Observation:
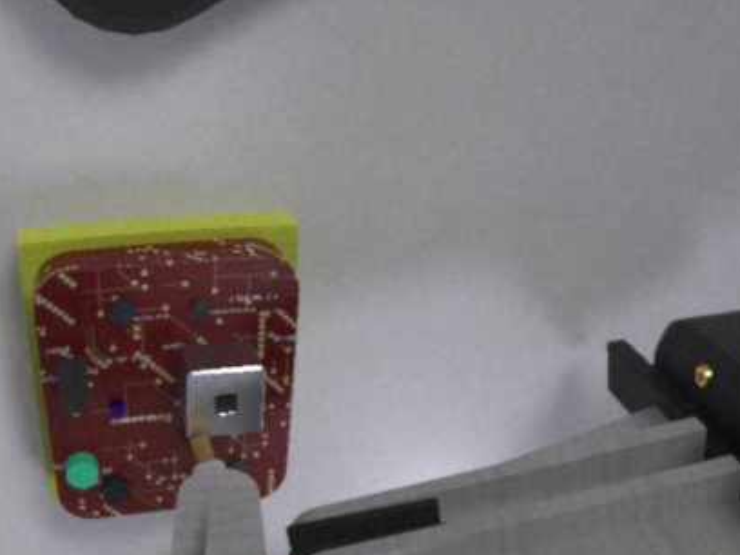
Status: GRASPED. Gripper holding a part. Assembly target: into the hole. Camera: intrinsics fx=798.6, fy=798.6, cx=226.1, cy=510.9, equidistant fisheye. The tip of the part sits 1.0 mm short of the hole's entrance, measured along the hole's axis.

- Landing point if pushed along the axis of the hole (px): [198, 441]
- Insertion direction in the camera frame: [-0.19, -0.63, 0.75]
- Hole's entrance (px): [226, 404]
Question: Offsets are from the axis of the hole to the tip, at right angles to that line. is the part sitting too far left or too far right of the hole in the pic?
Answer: too far left
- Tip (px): [199, 444]
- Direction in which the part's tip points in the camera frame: [-0.21, -0.62, 0.76]
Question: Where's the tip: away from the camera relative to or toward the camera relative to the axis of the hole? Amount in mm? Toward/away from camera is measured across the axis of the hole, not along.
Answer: 7 mm away
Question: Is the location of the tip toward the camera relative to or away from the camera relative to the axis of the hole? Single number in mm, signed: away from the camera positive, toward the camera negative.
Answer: +7
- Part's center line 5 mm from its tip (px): [204, 458]
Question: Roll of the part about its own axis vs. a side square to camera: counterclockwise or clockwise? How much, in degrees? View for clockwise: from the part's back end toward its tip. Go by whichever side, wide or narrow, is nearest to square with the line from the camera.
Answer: 3.9 degrees clockwise
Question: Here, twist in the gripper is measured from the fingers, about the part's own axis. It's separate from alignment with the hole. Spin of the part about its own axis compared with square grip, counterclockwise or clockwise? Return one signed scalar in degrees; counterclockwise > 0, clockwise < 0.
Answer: +8.1
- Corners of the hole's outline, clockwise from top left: [215, 395], [237, 393], [237, 412], [214, 414]
